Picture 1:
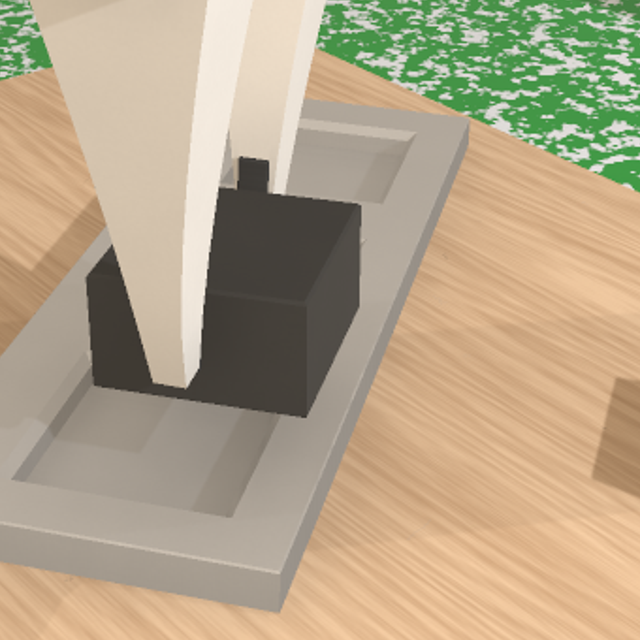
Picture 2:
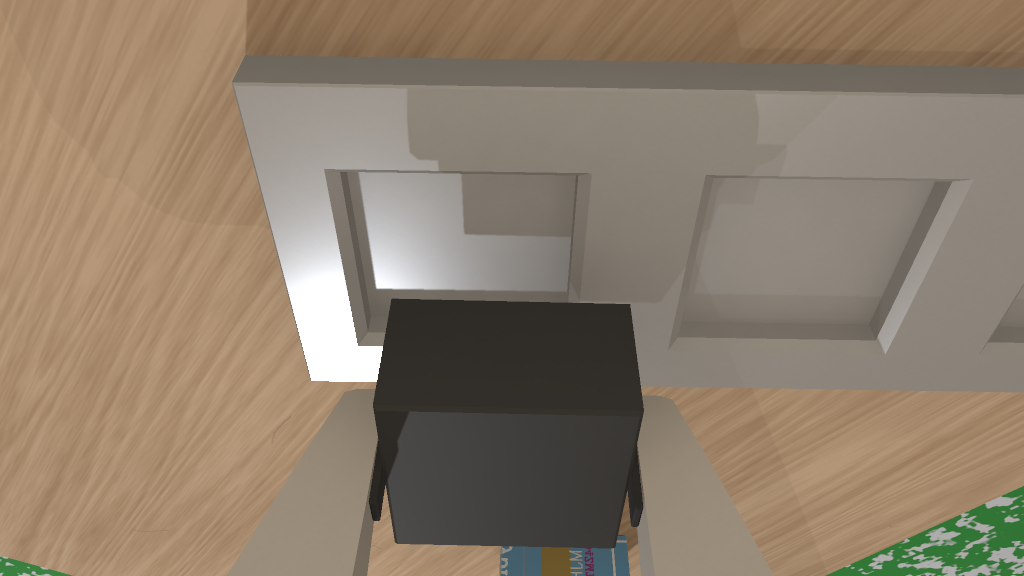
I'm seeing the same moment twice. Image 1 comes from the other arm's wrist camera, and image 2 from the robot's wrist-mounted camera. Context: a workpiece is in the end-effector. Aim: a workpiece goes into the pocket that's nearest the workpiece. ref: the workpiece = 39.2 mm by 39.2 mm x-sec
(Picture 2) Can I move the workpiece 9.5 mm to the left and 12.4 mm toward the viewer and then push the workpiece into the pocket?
Yes. It's already straight, so go ahead.
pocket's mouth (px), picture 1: [152, 427]
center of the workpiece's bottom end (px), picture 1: [232, 347]
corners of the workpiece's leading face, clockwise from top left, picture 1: [169, 285], [355, 310], [304, 417], [97, 386]
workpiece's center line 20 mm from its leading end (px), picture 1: [229, 251]
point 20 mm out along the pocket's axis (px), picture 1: [149, 335]
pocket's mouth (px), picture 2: [462, 268]
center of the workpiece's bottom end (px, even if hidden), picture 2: [509, 375]
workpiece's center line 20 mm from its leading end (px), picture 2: [507, 470]
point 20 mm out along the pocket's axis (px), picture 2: [455, 351]
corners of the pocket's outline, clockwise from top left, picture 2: [337, 179], [578, 182], [565, 342], [366, 339]
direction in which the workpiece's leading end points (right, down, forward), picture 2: [0.01, -0.69, 0.73]
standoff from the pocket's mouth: 14.5 mm
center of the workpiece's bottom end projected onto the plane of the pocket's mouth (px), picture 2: [510, 317]
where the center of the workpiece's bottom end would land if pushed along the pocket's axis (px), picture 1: [232, 412]
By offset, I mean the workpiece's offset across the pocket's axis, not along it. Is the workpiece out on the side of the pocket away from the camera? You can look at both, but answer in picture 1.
Yes
